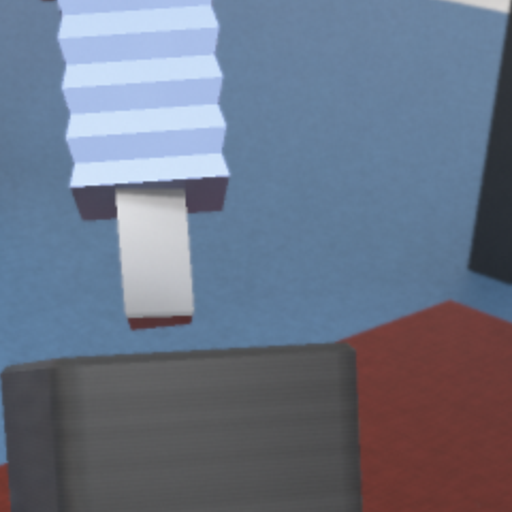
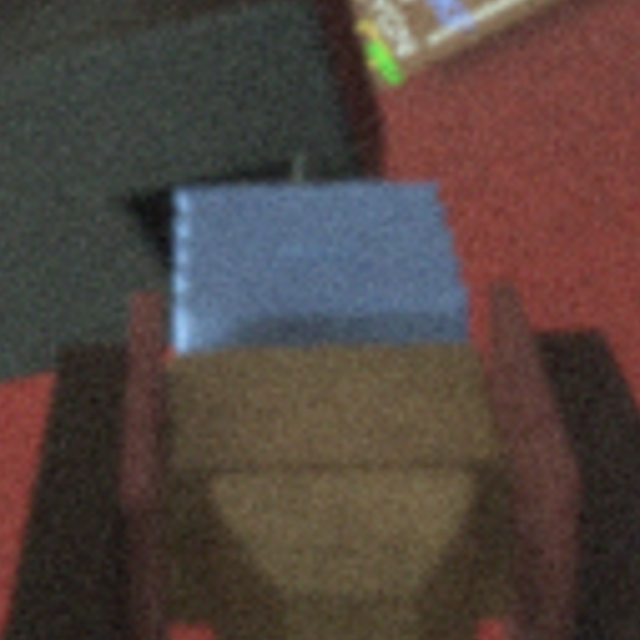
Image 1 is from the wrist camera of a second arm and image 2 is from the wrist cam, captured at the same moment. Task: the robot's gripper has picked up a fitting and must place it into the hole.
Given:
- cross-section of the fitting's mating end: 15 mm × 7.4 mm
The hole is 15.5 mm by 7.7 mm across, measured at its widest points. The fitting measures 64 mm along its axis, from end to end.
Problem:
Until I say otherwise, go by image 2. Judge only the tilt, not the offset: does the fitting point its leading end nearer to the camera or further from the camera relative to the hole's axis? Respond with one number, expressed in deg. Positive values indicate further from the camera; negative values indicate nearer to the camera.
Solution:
1.3
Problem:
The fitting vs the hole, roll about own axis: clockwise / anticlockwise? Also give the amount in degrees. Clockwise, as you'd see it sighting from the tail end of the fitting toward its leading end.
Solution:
clockwise, 13.6°
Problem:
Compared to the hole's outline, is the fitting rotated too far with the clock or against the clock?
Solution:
with
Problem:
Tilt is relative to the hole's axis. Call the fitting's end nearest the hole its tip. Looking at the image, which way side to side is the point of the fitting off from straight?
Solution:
Left
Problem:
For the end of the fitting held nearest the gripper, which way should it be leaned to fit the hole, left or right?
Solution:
left
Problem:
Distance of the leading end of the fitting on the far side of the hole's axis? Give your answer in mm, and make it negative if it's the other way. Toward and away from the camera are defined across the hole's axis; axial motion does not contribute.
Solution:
-3
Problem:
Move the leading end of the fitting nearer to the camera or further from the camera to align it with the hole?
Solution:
further
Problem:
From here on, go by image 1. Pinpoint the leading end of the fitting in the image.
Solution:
(160, 322)
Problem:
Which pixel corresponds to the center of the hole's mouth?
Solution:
(178, 355)
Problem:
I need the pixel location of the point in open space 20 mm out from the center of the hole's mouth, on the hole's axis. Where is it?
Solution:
(166, 162)
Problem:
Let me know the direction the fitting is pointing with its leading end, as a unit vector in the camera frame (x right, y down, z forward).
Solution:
[0.07, 0.99, 0.07]
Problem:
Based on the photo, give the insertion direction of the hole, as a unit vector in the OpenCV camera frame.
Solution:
[0.06, 0.99, 0.14]
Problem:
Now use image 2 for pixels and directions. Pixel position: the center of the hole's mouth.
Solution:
(219, 224)
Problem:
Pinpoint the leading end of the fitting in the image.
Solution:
(304, 222)
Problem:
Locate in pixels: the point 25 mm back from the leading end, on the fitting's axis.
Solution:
(317, 349)
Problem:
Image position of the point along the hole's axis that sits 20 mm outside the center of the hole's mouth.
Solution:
(203, 323)
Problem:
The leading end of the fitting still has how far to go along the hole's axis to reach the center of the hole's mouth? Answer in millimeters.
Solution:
4 mm
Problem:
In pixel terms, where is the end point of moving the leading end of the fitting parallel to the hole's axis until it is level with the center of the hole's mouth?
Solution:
(305, 205)
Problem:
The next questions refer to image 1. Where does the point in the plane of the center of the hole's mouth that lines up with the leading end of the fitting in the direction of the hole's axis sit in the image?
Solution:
(162, 356)
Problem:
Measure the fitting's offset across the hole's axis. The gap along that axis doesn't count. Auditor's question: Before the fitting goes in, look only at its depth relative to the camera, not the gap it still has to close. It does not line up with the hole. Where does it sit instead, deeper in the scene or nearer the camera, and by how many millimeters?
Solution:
Deeper in the scene, 7 mm
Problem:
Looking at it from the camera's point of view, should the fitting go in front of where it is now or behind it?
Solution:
front
